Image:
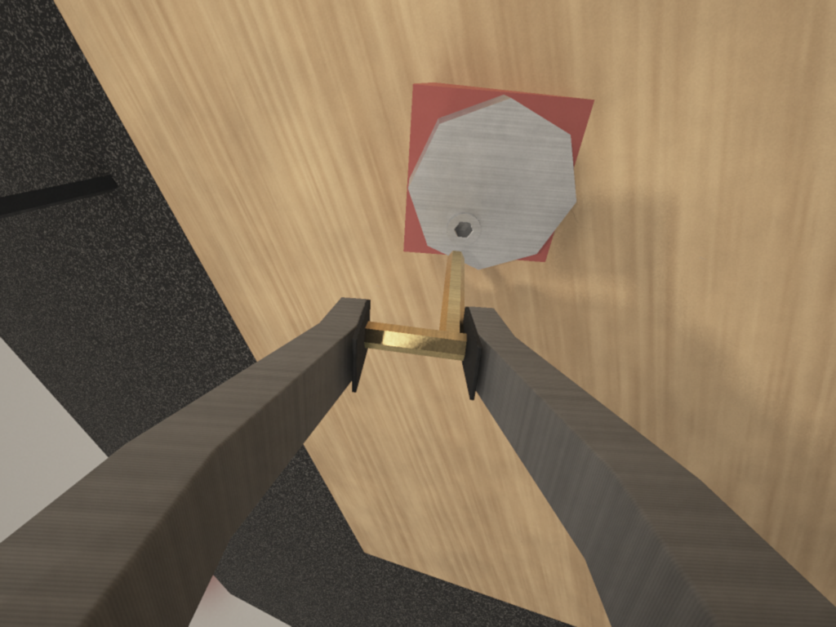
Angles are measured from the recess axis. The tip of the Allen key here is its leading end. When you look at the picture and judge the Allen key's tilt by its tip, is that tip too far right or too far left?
The tip is too far right.
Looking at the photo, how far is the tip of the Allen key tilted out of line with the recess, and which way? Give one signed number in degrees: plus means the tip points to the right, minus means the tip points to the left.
4°
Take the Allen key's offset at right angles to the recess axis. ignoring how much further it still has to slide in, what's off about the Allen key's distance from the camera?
it's too far
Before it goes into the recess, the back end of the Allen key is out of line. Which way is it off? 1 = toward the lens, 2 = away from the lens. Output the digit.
1
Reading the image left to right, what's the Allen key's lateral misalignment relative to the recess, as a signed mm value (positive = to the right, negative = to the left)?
-6 mm
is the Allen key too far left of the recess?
yes
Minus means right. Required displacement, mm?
-6 mm
